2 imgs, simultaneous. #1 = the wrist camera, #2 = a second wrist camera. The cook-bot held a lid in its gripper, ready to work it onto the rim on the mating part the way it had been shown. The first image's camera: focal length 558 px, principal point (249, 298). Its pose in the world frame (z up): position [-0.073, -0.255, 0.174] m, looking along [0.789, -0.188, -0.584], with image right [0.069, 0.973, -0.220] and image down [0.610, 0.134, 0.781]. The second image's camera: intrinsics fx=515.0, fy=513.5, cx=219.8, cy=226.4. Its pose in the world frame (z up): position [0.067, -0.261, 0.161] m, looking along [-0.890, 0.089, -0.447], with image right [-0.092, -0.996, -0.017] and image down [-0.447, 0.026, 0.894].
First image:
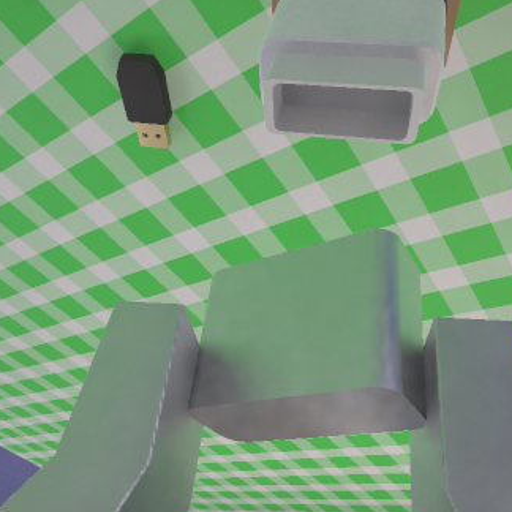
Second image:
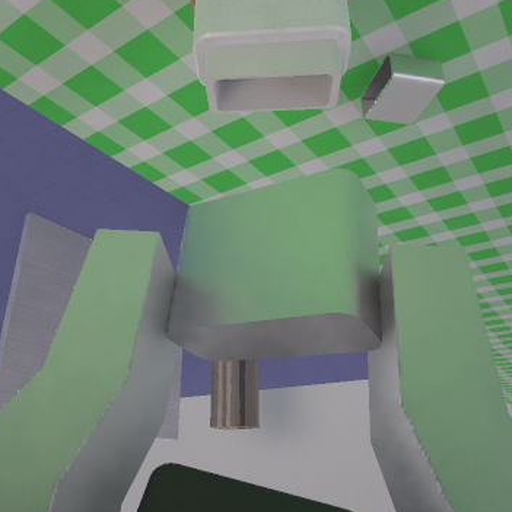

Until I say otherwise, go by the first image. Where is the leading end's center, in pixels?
(311, 275)

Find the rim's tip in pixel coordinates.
(340, 112)

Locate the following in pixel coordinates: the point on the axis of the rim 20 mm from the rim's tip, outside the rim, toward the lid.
(323, 189)

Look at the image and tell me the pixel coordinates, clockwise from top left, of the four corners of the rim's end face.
(262, 78), (426, 88), (414, 144), (265, 133)

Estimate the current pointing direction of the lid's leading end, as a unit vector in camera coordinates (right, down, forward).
[0.12, -0.85, 0.52]

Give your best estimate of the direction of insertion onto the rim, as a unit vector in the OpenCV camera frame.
[0.22, -0.78, 0.58]

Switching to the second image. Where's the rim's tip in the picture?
(272, 93)

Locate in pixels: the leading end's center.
(277, 210)

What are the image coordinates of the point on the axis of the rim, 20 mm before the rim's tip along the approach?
(275, 176)

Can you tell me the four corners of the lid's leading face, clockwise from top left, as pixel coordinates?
(180, 207), (350, 162), (381, 213), (223, 246)

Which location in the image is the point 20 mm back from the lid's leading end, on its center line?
(269, 325)

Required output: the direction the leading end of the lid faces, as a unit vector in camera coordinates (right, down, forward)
[0.12, -0.85, 0.52]

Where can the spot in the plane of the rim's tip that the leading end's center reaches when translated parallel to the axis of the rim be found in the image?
(272, 68)

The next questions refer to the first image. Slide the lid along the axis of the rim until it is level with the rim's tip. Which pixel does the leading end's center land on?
(337, 147)

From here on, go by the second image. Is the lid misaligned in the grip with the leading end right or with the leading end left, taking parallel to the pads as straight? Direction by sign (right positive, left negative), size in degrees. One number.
0

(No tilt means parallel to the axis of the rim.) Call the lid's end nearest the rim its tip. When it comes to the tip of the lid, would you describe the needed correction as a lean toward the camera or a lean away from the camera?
Toward

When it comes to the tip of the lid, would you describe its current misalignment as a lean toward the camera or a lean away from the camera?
Away

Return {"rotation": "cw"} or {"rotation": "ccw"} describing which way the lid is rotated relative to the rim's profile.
{"rotation": "ccw"}

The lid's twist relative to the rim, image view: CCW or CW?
CCW

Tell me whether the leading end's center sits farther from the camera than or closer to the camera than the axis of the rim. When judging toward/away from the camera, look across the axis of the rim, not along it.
closer

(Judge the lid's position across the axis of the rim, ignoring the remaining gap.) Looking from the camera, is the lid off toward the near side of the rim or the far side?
Near side

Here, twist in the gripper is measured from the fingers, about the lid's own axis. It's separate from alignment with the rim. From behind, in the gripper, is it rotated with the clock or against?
against

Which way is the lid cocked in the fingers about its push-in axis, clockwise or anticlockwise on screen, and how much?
anticlockwise, 26°

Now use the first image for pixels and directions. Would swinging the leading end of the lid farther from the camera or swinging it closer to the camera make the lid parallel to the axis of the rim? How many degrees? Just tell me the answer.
farther, 5°

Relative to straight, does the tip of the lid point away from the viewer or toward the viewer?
toward

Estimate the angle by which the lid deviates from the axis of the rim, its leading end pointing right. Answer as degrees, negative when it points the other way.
-6

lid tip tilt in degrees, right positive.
-6

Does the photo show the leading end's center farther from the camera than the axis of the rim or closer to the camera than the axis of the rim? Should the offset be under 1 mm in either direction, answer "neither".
farther

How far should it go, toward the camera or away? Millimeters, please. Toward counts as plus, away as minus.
+7 mm
